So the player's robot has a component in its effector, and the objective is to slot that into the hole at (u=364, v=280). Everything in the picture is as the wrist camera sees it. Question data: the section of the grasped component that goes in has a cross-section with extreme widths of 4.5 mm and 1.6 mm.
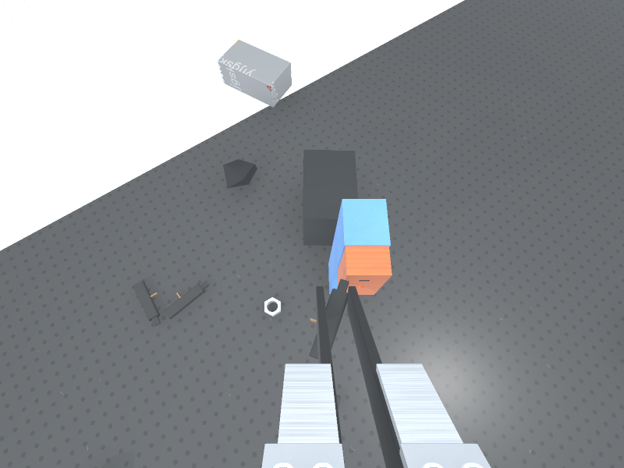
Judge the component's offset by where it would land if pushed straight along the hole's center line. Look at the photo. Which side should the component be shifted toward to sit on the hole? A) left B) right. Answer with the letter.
B
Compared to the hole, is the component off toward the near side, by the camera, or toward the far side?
Toward the near side, 5.7 mm.
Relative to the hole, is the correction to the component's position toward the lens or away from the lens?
Away from the lens
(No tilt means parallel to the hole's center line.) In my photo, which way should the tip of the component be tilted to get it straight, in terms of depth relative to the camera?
Toward the camera
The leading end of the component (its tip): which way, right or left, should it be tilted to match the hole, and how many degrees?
Left, 20°
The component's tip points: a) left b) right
b
